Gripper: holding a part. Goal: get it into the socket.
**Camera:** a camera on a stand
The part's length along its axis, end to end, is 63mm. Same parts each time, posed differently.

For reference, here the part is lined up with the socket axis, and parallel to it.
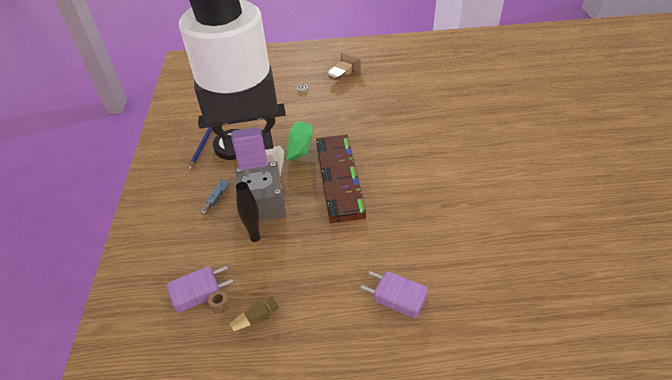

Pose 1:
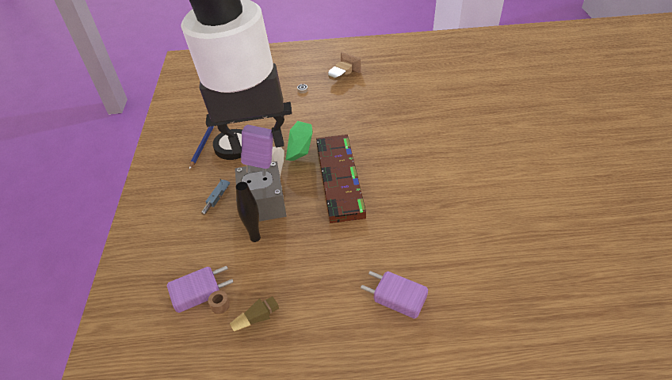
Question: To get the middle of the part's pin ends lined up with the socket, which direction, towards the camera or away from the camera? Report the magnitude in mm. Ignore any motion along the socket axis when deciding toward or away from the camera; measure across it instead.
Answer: 2.2 mm towards

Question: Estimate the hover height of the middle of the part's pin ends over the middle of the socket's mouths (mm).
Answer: 8.9

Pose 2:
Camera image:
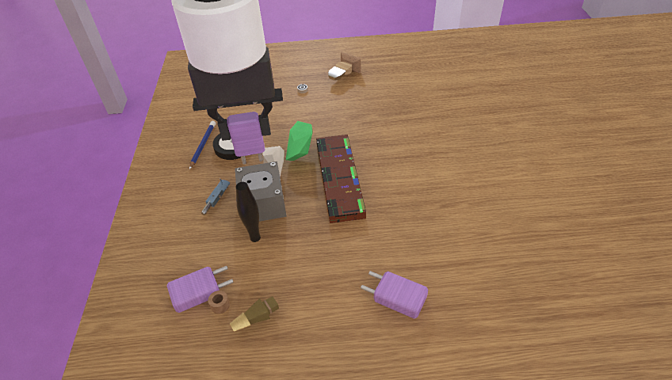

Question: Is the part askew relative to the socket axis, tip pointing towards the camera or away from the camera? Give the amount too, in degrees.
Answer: 0 degrees

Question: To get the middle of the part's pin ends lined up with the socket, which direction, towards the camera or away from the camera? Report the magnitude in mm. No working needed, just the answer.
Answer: 0.2 mm away

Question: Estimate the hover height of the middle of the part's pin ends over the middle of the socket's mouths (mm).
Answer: 29.7

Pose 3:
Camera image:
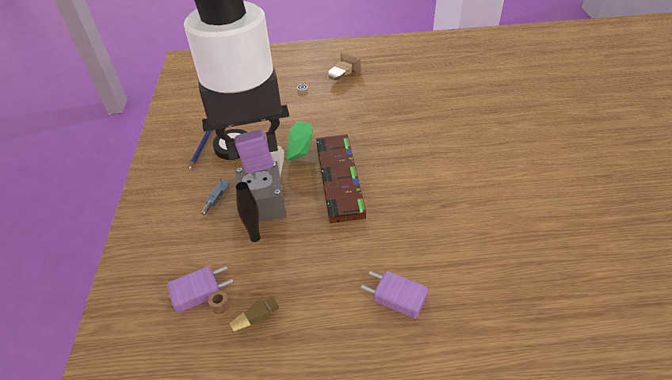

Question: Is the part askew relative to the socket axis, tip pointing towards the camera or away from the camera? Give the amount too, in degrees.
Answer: 0 degrees

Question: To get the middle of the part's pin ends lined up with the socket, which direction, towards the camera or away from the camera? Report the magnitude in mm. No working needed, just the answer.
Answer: 2.6 mm away

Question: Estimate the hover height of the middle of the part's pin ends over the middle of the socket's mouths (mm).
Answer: 6.3

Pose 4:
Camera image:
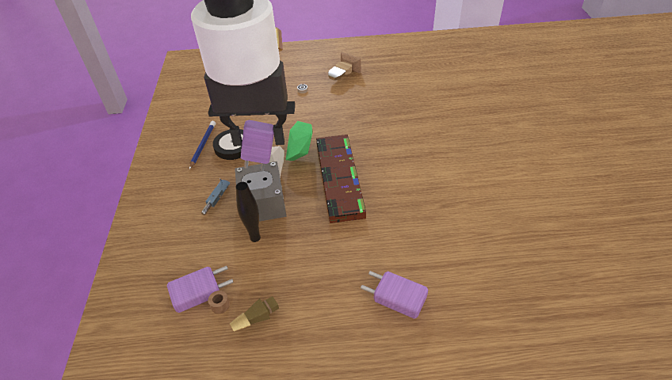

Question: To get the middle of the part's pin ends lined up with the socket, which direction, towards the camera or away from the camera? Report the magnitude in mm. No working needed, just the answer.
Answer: 5.9 mm towards

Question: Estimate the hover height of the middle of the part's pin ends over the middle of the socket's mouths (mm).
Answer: 13.2

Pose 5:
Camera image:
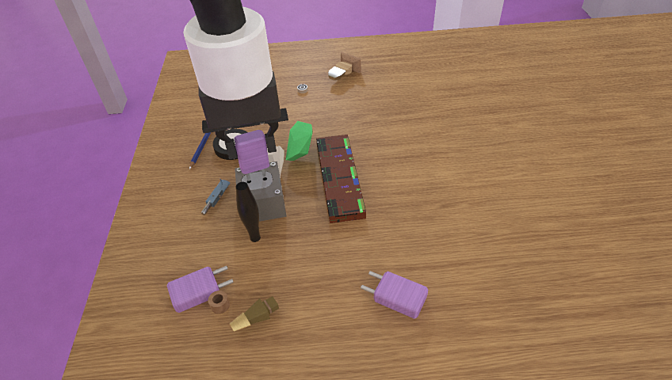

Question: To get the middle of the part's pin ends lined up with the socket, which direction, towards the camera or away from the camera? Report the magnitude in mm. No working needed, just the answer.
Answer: 3.3 mm towards

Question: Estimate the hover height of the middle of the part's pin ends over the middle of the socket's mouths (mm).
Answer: 1.4

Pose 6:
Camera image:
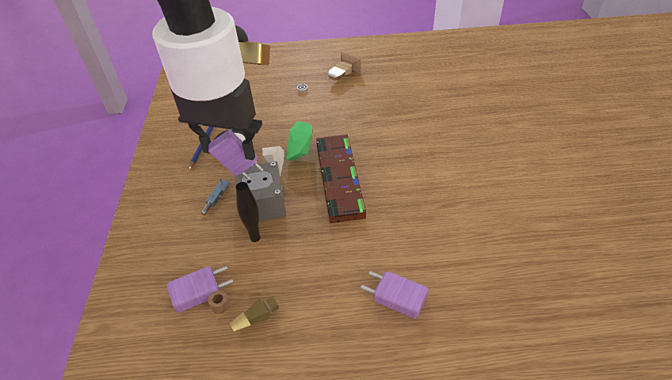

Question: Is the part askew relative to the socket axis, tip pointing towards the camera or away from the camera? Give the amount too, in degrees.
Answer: 9 degrees towards

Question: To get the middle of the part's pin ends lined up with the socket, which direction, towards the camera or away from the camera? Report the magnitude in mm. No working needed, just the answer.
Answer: 0.2 mm towards

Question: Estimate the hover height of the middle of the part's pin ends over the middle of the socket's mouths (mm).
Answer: 8.5

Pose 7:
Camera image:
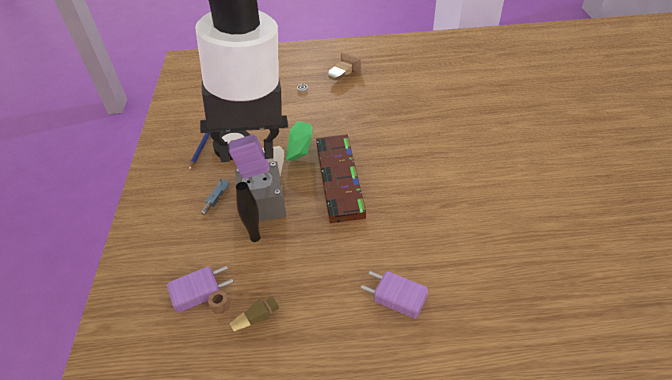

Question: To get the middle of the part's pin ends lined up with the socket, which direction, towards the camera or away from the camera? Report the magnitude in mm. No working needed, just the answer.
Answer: 5.5 mm away

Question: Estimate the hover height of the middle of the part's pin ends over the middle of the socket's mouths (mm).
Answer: 3.0
